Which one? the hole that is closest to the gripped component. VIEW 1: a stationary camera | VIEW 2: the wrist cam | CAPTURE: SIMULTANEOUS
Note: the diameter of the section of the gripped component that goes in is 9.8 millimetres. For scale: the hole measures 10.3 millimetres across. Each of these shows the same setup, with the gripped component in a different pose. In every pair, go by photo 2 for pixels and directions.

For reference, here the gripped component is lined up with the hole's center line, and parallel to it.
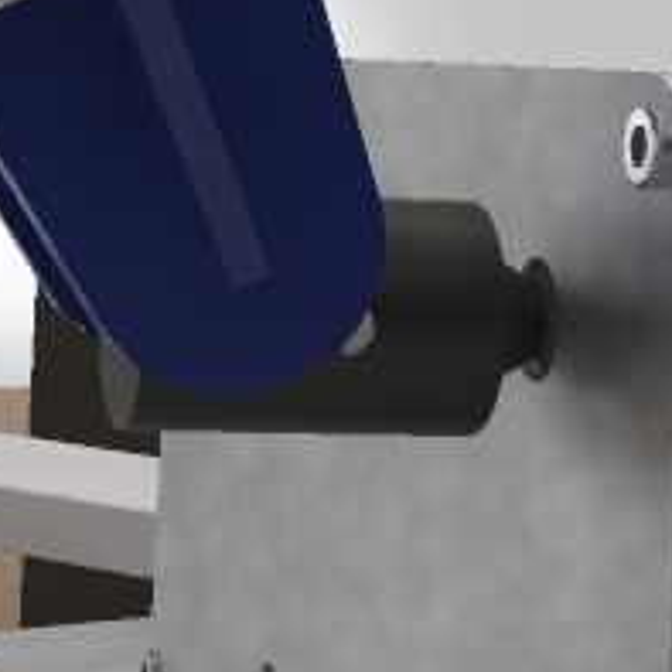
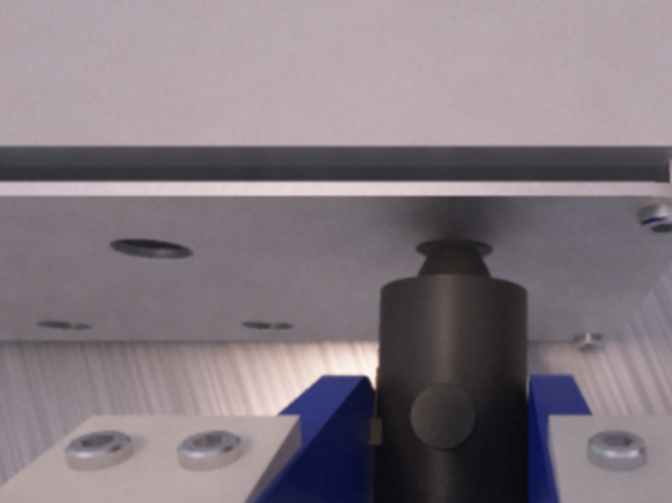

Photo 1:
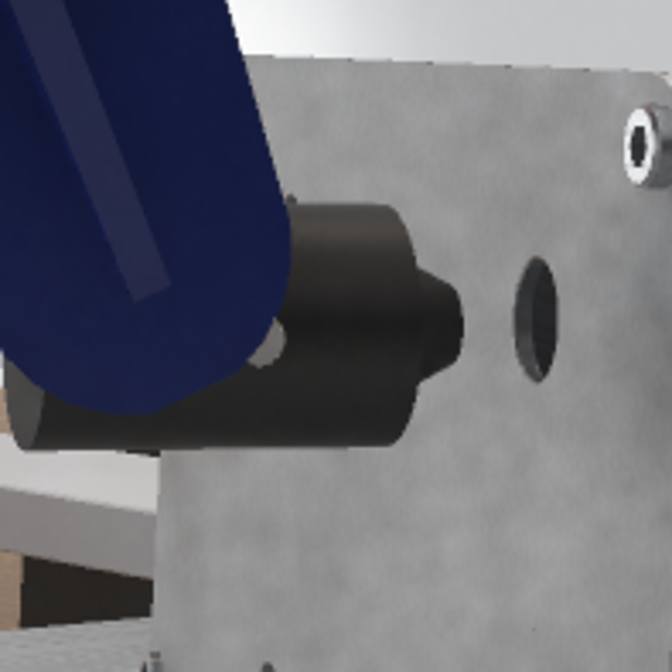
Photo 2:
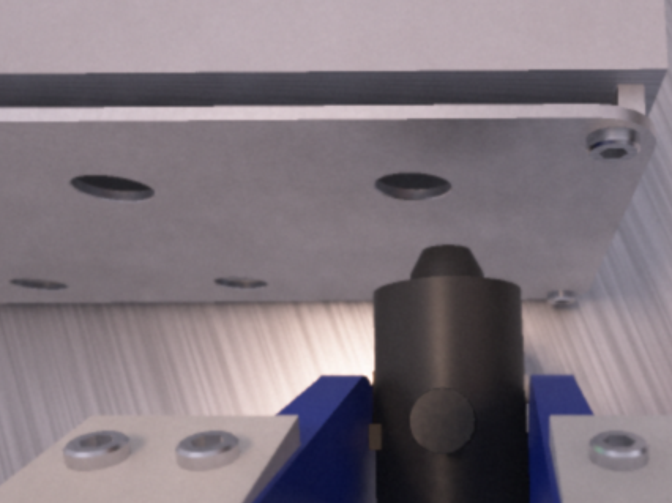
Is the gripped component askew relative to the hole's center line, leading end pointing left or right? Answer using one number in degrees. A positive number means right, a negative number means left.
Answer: -2.1

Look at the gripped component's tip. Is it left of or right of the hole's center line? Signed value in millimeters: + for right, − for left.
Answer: 5

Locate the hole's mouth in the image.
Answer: [413, 187]

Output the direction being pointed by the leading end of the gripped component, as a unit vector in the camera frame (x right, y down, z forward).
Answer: [-0.04, -0.98, 0.18]

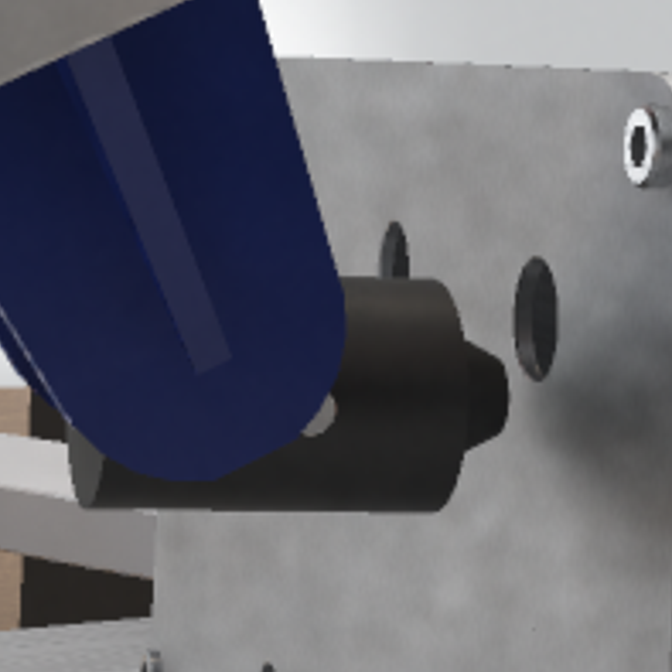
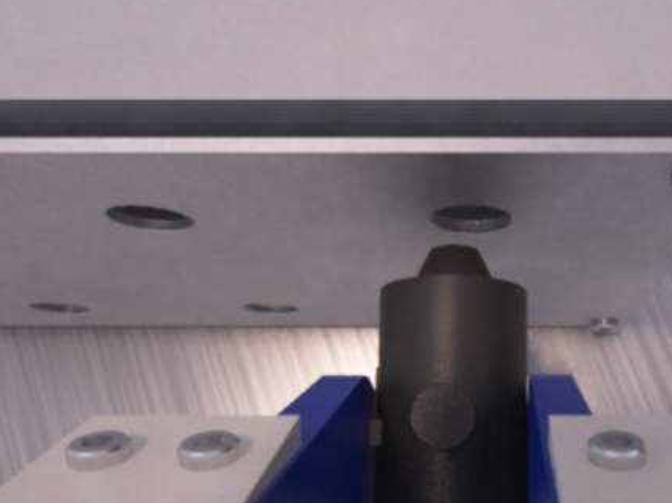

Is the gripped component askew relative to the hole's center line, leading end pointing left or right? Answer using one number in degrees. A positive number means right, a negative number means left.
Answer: -0.1

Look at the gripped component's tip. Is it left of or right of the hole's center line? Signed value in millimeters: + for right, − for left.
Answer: -2

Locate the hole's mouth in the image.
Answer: [471, 219]

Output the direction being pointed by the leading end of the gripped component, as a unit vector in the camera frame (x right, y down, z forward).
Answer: [0.00, -0.98, 0.21]

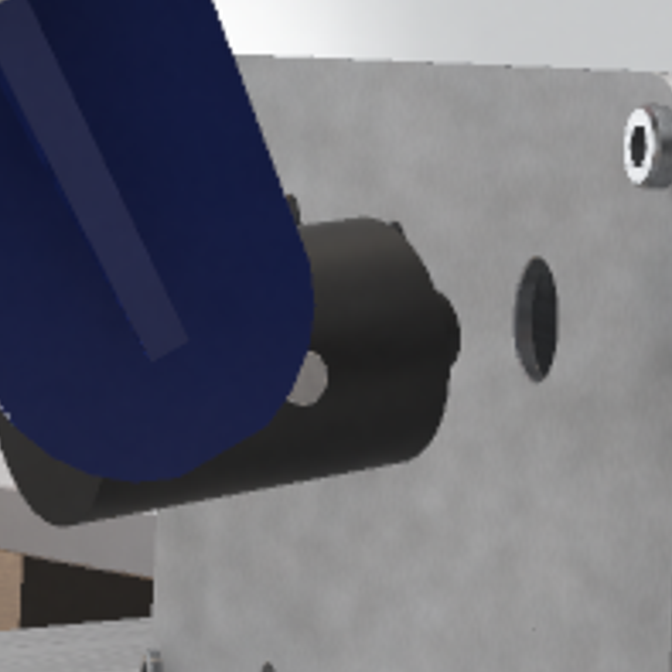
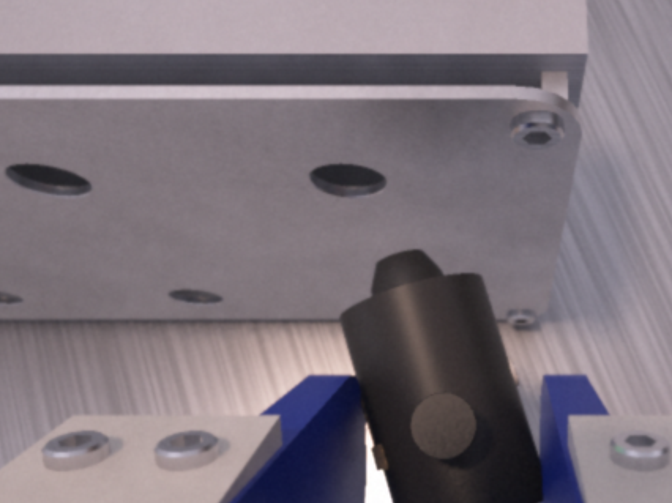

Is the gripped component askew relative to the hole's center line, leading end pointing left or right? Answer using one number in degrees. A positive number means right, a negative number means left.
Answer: -18.3

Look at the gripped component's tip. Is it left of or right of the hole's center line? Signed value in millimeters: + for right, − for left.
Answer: 7

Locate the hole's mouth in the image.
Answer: [348, 181]

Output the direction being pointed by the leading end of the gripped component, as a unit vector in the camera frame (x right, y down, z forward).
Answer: [-0.30, -0.94, 0.15]

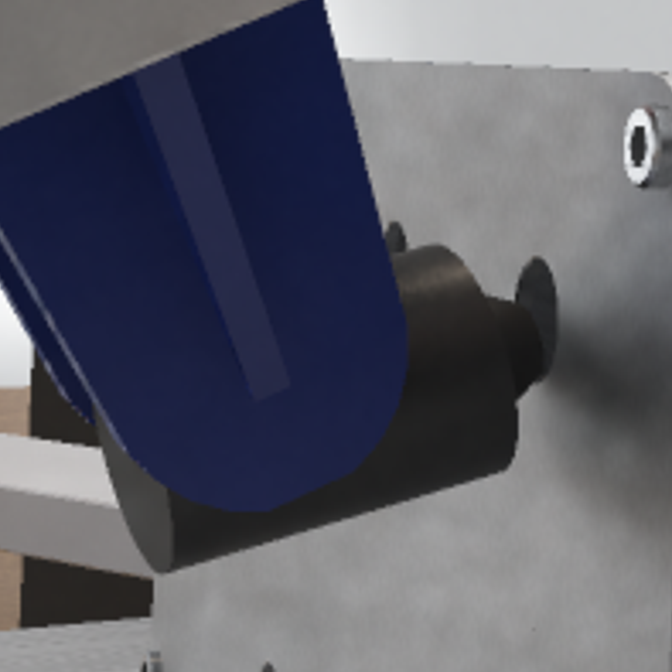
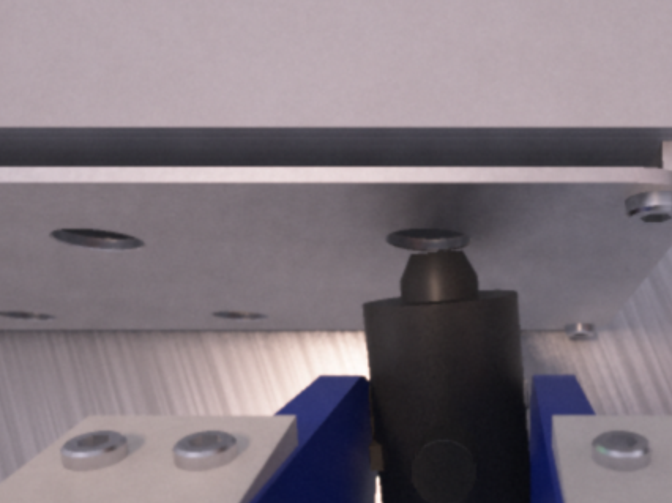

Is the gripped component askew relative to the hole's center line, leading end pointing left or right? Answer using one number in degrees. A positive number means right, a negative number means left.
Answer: -5.8

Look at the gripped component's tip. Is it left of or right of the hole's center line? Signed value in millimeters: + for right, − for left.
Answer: 1

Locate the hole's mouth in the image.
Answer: [428, 240]

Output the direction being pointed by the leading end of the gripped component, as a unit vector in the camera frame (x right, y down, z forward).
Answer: [-0.08, -0.99, -0.09]

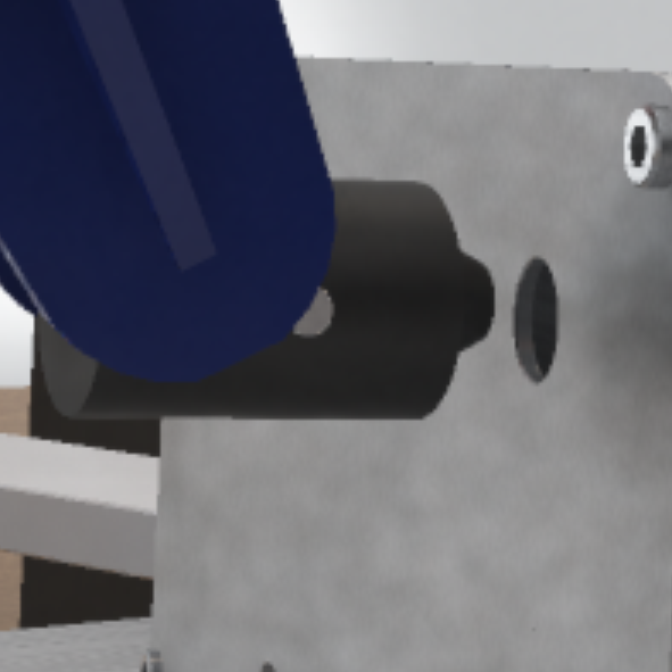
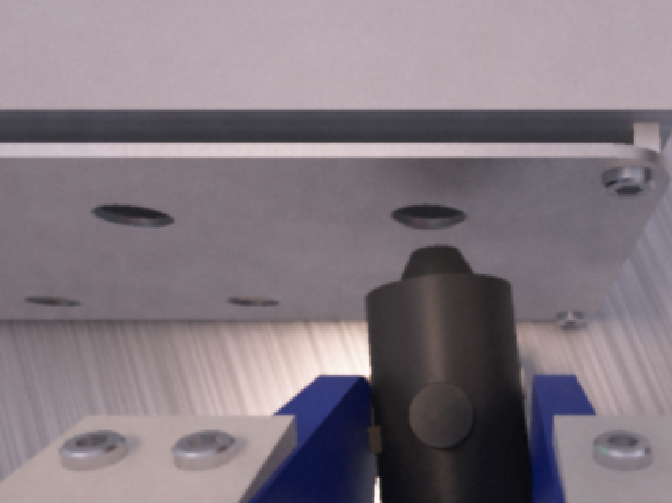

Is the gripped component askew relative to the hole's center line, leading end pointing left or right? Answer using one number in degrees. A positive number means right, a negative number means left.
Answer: -6.0

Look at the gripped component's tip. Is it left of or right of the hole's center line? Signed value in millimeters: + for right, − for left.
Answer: 1

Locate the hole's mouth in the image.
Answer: [429, 217]

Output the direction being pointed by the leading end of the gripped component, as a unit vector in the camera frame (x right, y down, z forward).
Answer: [-0.11, -0.97, 0.21]
